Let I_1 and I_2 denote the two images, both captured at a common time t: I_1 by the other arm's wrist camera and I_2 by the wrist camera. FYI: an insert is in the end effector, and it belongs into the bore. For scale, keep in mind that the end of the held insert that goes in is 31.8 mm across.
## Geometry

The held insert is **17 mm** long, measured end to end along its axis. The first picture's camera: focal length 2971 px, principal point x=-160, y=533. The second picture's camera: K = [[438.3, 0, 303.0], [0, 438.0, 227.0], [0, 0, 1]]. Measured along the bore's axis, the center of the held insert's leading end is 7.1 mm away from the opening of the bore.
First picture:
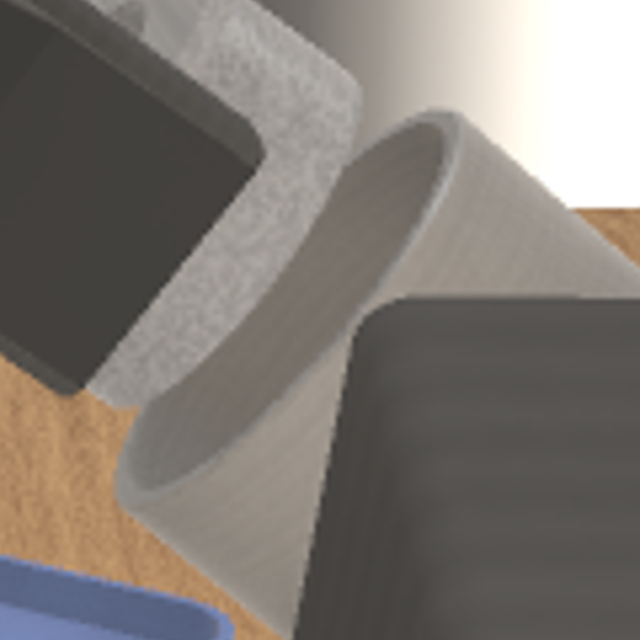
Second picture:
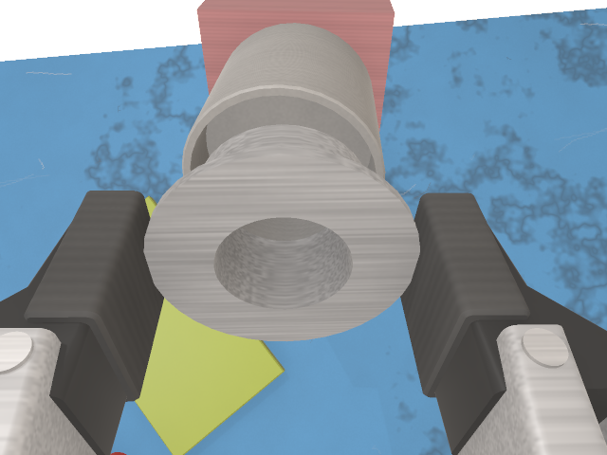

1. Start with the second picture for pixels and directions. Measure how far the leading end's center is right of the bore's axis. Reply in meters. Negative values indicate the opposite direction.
0.0007

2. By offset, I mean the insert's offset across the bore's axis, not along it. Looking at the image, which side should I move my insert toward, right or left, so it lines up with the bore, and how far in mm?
Left, 0.7 mm

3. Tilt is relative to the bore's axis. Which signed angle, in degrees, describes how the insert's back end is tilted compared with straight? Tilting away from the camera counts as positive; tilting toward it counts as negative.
+3°

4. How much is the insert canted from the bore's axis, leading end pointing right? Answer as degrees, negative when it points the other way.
-5

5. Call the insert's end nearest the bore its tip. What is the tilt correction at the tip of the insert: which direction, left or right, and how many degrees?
Right, 5°

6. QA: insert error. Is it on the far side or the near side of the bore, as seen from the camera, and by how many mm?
Near side, 1.5 mm

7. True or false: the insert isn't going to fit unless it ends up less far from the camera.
False
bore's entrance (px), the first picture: x=280, y=306
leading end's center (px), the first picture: x=226, y=239
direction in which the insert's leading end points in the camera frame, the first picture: [0.81, 0.54, 0.25]
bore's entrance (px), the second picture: x=282, y=183
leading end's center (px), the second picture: x=284, y=199
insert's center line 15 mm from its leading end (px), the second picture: x=283, y=259
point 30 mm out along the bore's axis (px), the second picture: x=264, y=299
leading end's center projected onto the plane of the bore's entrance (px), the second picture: x=287, y=178
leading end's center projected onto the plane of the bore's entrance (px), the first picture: x=293, y=295

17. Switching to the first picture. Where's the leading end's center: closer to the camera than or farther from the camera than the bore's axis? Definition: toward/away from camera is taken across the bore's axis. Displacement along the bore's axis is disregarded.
closer

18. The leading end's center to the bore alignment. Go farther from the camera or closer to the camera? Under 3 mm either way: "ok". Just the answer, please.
ok

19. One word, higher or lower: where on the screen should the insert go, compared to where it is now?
lower

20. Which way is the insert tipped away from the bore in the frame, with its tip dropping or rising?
rising

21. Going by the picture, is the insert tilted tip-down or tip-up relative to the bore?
tip-up
